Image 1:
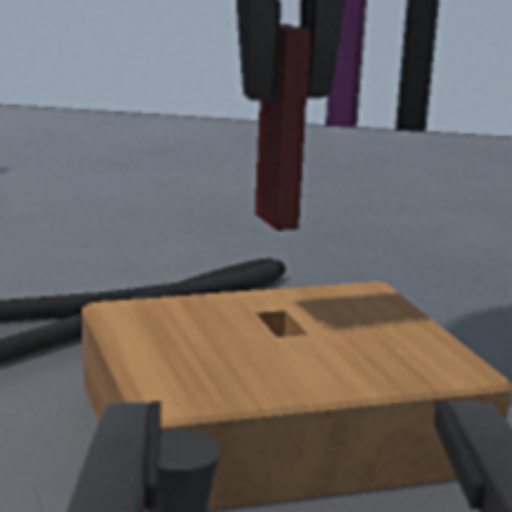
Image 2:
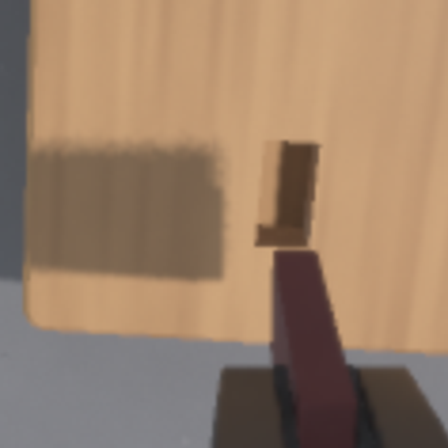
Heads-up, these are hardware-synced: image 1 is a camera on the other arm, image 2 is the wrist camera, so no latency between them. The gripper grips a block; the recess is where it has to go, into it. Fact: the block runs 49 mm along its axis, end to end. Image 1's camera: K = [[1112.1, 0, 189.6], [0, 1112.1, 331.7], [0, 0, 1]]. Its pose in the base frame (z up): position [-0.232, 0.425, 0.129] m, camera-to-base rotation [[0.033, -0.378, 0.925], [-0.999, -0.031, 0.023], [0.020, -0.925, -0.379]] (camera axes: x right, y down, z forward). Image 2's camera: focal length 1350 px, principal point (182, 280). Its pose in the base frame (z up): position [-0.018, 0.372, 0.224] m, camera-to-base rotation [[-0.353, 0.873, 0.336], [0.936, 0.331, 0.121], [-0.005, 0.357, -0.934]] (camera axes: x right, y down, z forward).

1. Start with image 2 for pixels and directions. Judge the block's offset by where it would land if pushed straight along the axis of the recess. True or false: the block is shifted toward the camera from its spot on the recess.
False
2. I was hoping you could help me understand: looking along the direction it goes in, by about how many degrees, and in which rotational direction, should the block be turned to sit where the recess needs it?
3.7° clockwise
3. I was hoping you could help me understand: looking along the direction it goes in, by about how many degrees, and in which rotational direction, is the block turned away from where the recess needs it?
3.7° counterclockwise
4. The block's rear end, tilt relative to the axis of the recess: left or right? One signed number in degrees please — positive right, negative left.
0.0
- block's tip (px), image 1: (276, 222)
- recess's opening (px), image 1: (281, 323)
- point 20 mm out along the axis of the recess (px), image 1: (285, 249)
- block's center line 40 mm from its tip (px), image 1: (284, 63)
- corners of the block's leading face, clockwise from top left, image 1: (254, 215), (276, 213), (299, 230), (276, 231)
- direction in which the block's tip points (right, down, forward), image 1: [-0.02, 0.93, 0.38]
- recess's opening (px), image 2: (287, 195)
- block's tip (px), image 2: (293, 299)
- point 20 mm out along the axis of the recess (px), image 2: (296, 237)
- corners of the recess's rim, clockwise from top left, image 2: (264, 139), (320, 143), (309, 249), (254, 246)
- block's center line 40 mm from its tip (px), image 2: (318, 430)
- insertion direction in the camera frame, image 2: [0.01, -0.36, 0.93]
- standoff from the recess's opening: 24.7 mm
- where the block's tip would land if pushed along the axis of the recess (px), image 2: (282, 241)
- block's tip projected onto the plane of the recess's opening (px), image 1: (271, 312)
